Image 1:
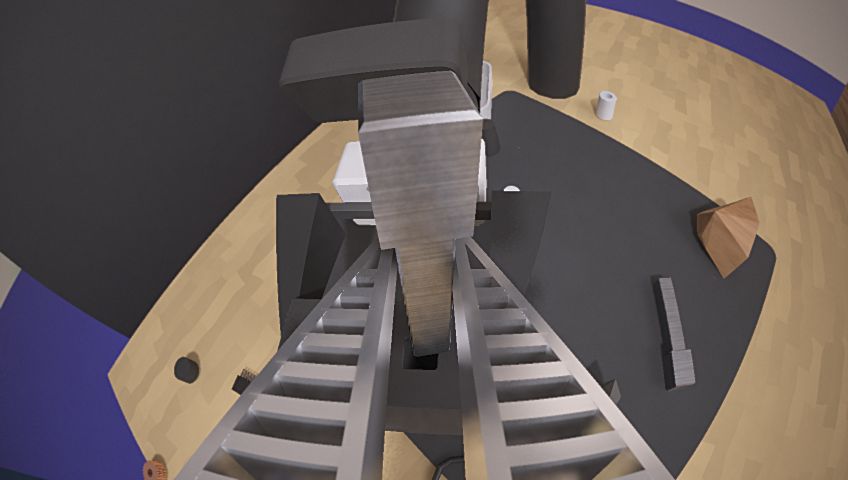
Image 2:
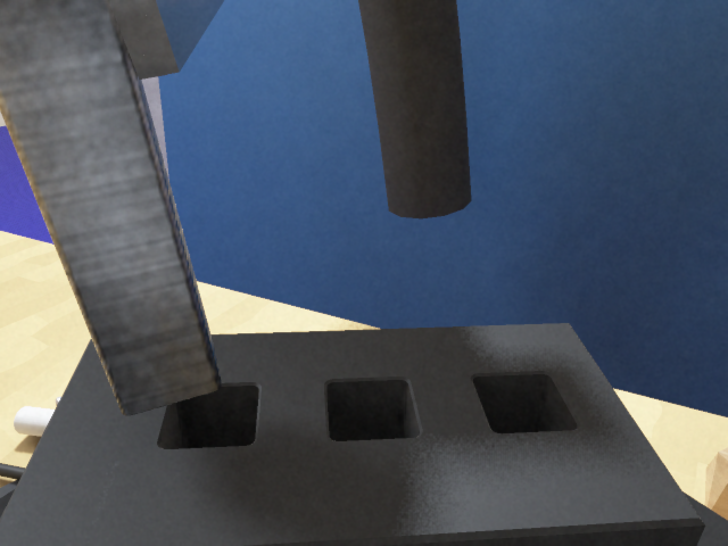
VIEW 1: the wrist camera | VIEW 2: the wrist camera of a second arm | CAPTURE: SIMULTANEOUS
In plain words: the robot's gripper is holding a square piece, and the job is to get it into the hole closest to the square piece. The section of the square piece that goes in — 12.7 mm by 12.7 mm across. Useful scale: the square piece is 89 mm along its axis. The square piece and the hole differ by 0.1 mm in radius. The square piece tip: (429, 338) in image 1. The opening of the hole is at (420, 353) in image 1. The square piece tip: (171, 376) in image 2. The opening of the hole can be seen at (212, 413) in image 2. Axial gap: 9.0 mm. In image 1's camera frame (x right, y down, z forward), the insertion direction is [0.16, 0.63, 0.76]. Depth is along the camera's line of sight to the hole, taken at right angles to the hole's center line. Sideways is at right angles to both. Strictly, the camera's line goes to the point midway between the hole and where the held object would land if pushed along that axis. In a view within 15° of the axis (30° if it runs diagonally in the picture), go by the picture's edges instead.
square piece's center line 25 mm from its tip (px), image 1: (426, 303)
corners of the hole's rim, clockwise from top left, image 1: (405, 337), (438, 337), (436, 369), (402, 368)
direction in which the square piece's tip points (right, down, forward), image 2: [0.09, 0.85, 0.53]

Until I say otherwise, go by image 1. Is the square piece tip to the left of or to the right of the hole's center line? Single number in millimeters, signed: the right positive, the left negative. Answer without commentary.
4.9

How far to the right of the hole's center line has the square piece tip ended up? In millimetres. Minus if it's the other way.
4.9
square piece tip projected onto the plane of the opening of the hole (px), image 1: (432, 347)

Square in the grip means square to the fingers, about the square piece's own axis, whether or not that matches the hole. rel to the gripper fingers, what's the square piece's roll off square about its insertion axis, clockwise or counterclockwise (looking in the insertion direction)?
counterclockwise

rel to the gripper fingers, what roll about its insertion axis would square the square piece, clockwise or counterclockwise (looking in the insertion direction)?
clockwise
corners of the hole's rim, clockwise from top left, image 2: (174, 386), (259, 383), (254, 443), (158, 447)
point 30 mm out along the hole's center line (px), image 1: (404, 318)
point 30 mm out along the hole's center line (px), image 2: (188, 227)

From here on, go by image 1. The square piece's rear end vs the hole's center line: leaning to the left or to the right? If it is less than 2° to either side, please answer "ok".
right

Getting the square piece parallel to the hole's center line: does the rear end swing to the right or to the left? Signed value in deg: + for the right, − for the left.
-6.7
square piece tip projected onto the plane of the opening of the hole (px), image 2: (179, 425)

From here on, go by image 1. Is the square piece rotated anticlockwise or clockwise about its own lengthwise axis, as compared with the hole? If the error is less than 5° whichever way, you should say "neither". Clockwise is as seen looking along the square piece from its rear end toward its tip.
anticlockwise

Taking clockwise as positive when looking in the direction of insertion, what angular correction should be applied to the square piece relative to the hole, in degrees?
13.5°
